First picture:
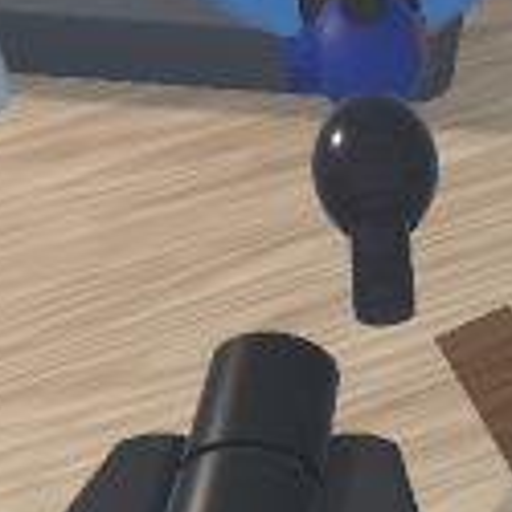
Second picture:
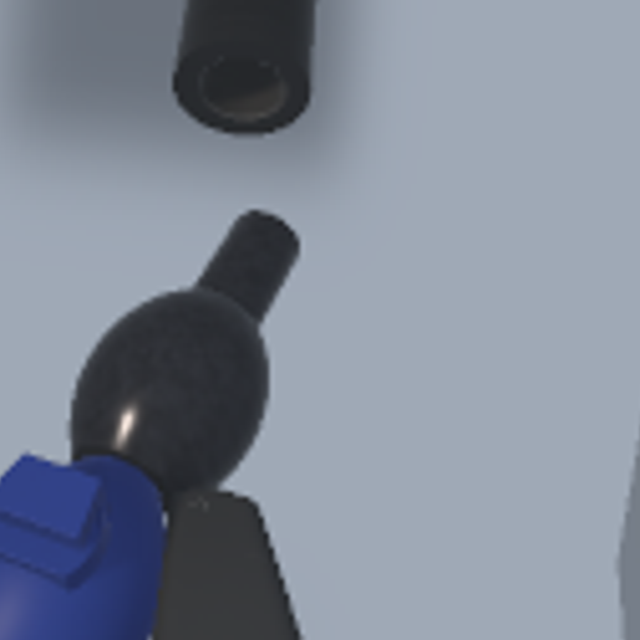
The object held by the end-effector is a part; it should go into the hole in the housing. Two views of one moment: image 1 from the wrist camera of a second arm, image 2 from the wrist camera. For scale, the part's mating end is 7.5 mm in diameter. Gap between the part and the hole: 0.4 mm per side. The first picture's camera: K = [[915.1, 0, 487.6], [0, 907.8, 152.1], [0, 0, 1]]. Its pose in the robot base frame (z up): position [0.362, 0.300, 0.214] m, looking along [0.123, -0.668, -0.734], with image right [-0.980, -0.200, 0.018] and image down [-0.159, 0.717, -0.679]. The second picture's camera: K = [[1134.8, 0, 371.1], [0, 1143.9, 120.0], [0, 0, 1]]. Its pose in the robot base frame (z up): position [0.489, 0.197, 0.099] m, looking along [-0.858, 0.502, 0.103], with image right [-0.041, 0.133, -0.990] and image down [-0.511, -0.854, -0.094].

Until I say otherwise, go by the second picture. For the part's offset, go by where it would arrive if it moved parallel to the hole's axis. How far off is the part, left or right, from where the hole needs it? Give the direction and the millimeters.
4.0 mm right

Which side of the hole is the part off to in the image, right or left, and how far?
Right, 4.0 mm

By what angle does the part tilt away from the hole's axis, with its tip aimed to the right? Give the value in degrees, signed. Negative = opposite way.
21

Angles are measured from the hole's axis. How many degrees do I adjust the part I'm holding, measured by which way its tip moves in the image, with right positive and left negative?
-21°

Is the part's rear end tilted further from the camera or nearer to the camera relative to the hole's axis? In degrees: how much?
Nearer, 4°

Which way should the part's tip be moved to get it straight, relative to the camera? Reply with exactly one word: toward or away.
toward

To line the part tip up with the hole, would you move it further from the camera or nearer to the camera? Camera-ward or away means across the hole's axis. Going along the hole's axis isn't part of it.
Nearer

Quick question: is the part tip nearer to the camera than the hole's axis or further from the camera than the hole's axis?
Further
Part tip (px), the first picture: [385, 316]
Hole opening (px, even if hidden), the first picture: [275, 372]
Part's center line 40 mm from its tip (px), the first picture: [368, 48]
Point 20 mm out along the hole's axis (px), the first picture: [304, 242]
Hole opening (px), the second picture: [242, 89]
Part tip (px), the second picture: [268, 236]
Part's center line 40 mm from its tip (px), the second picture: [54, 597]
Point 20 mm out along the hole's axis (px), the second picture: [224, 254]
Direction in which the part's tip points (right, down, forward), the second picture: [0.34, -0.61, 0.71]
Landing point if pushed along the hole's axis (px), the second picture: [274, 159]
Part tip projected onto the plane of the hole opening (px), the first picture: [377, 386]
